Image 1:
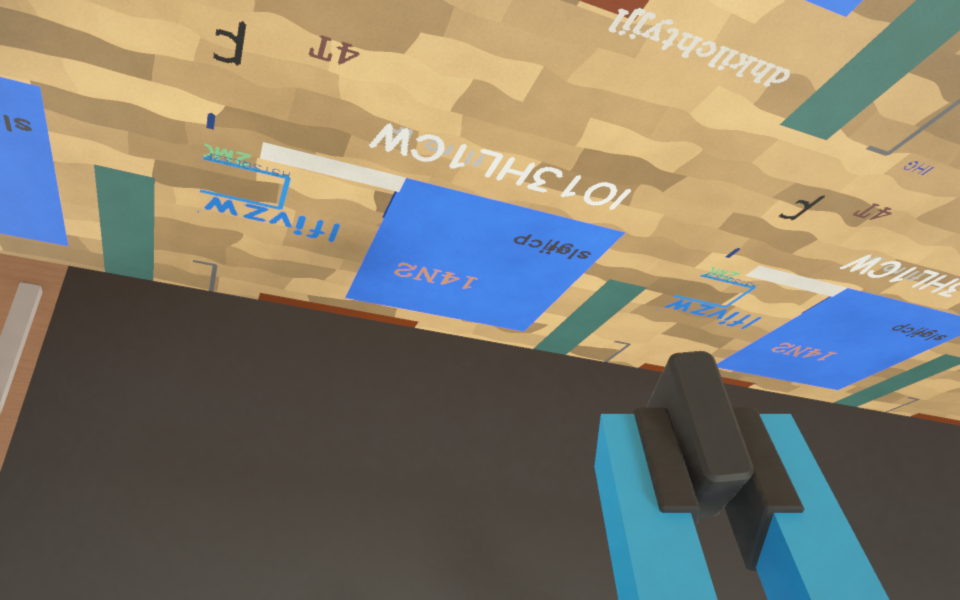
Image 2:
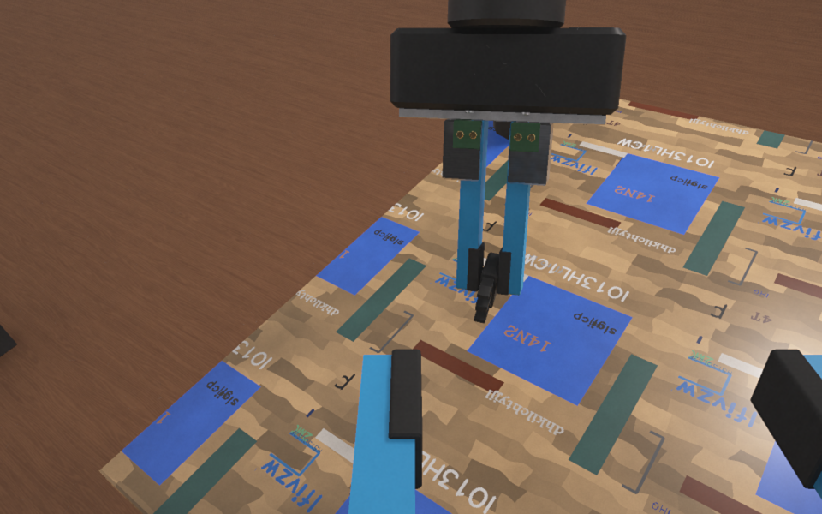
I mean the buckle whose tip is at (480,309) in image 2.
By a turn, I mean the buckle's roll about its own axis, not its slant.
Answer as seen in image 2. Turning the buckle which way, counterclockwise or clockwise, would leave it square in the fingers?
Counterclockwise
